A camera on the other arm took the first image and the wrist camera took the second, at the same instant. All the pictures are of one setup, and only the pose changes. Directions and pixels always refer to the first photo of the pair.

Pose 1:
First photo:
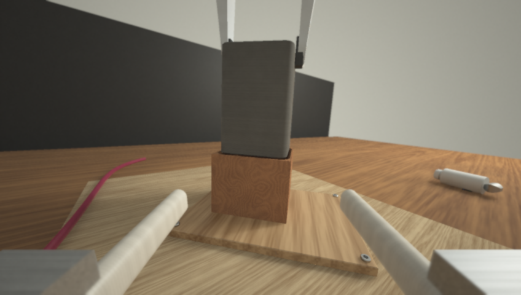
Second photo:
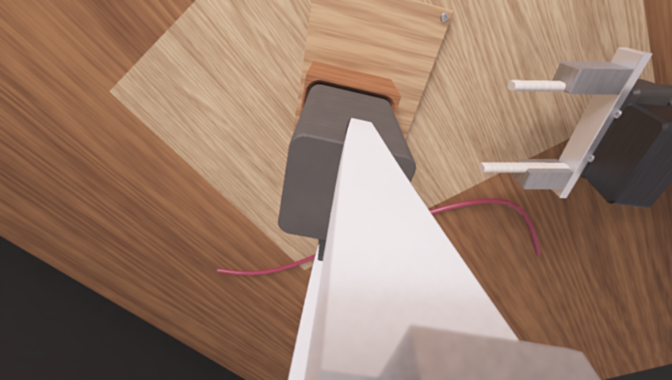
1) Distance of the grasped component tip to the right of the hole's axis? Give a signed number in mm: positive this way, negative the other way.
0

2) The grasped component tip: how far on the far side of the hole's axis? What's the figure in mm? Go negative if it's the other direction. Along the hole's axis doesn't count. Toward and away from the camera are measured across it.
0
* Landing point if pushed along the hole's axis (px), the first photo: (258, 150)

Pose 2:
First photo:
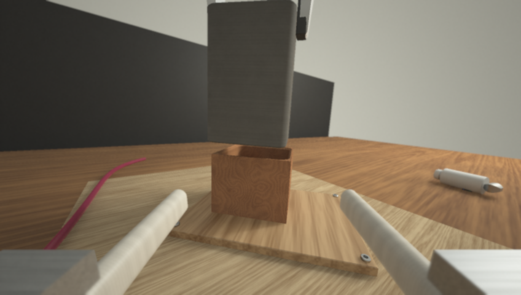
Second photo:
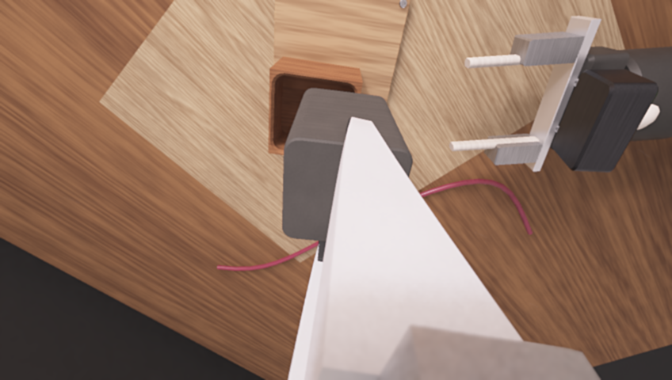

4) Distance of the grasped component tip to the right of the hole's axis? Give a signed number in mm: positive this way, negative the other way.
-6

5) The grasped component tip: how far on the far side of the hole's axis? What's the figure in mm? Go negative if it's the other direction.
-22
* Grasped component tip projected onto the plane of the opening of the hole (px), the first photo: (252, 154)

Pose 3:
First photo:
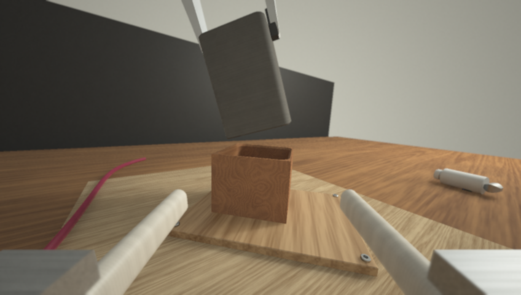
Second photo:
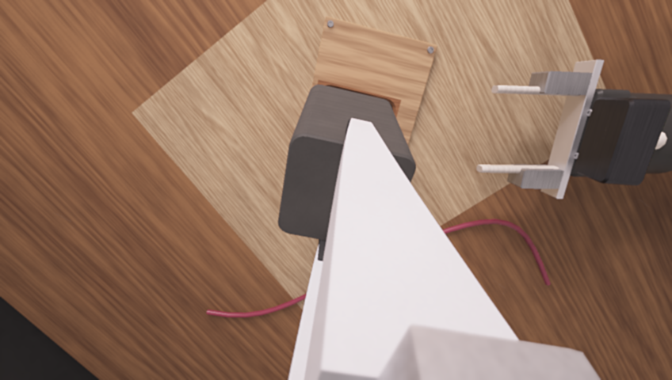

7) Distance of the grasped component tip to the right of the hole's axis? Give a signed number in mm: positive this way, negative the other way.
3

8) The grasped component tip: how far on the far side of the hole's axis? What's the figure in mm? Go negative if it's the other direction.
6
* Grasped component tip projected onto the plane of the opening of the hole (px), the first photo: (261, 149)

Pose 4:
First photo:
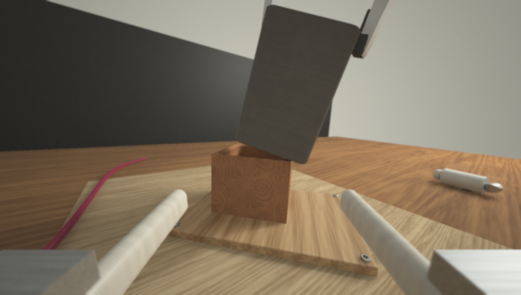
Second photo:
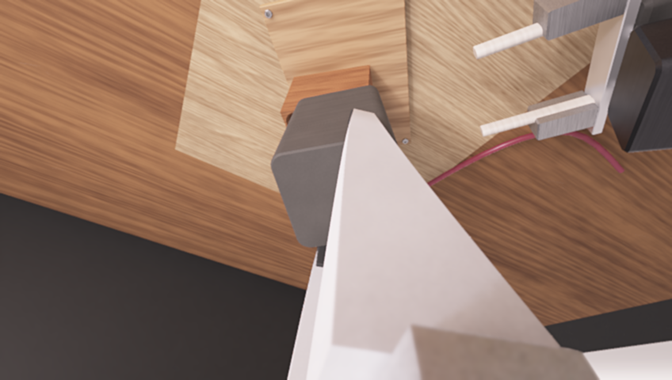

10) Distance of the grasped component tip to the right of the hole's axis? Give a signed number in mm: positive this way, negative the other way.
15

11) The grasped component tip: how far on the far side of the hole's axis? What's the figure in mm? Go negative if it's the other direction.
-17
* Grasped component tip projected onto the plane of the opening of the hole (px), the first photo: (274, 154)
